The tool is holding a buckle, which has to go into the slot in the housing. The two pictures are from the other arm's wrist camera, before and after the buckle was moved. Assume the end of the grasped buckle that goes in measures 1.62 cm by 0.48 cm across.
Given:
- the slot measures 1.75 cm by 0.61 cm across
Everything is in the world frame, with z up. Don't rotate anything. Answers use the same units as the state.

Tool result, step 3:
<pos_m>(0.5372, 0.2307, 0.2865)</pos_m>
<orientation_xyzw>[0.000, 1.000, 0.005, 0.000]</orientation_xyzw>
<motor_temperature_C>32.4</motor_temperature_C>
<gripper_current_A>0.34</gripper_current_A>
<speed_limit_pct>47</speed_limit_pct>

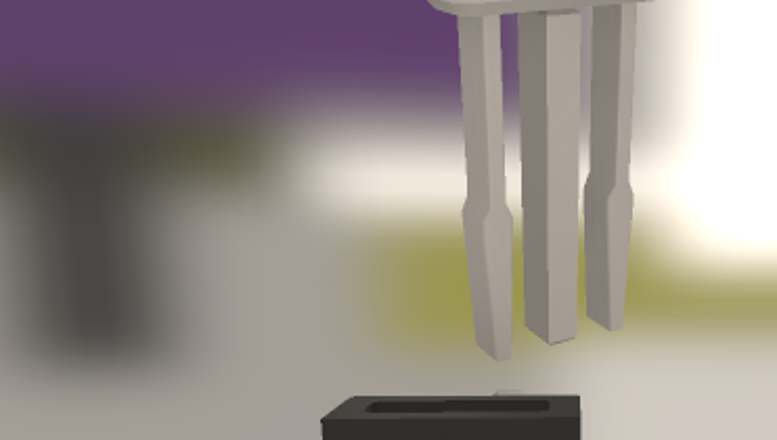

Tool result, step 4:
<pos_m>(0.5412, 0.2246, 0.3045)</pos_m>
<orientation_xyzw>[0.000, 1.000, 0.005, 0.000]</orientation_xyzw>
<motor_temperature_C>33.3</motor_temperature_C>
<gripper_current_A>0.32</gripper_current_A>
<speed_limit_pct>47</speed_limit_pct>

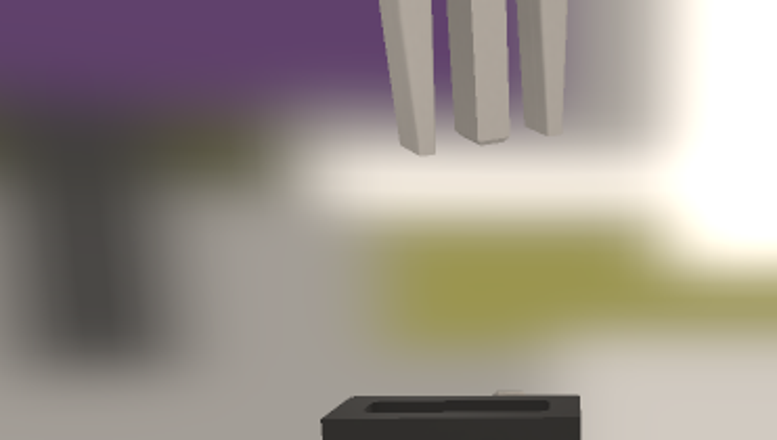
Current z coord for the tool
0.3045
